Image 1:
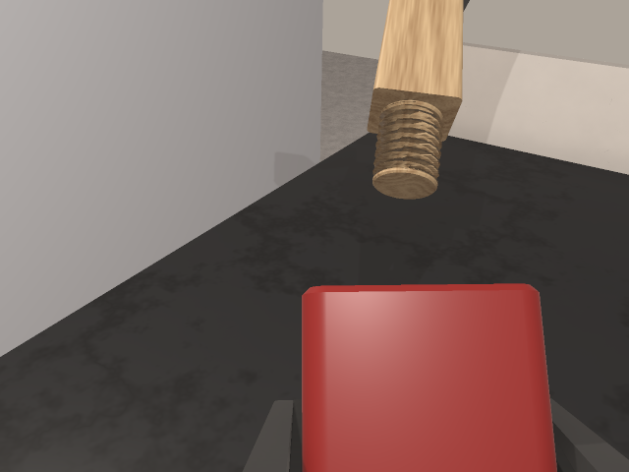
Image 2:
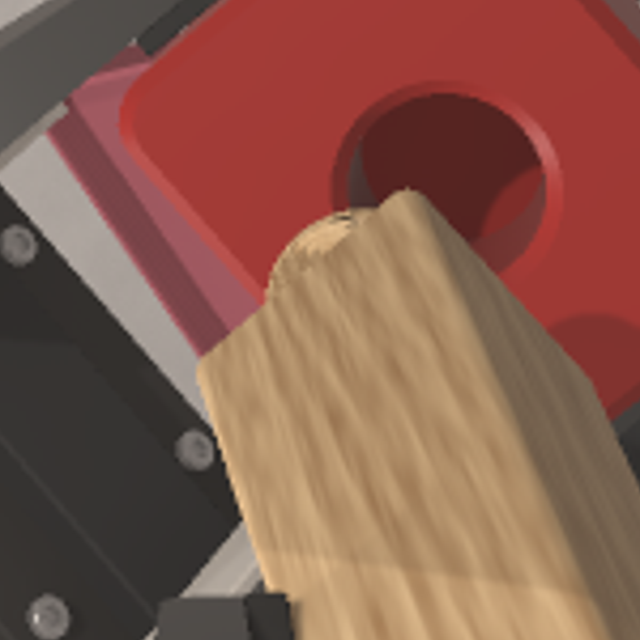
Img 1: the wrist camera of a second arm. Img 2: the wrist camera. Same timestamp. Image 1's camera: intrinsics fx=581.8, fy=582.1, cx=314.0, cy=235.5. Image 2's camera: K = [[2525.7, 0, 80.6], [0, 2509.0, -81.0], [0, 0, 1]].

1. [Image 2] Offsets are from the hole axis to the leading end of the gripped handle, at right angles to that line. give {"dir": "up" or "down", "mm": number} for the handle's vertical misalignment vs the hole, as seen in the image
{"dir": "down", "mm": 4}
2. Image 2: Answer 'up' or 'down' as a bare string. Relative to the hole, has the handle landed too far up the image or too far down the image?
down
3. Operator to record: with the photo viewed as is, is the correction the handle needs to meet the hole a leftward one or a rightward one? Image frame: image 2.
Rightward
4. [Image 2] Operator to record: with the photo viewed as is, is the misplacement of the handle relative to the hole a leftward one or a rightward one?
Leftward
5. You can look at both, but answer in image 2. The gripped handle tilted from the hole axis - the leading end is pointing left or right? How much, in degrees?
left, 10 degrees
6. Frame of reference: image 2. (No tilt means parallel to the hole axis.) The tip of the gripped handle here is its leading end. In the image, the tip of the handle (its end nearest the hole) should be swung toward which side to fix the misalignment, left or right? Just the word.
right
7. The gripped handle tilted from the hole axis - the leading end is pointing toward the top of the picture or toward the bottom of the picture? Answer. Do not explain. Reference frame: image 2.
up
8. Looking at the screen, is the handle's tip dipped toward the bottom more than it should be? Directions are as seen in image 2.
No
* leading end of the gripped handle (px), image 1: (404, 186)
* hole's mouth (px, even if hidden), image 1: (409, 296)
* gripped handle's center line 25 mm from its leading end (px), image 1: (413, 96)
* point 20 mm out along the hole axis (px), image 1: (405, 215)
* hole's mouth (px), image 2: (445, 193)
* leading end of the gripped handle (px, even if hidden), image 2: (363, 301)
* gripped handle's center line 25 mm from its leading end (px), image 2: (405, 408)
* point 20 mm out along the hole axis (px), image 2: (437, 244)
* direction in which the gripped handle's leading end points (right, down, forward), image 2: [-0.01, -0.14, 0.99]
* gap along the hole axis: 25 mm
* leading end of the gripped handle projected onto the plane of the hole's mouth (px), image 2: (381, 230)
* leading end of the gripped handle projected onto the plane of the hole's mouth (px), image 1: (409, 292)
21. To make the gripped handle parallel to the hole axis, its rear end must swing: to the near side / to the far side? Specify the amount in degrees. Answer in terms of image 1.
near side, 7 degrees
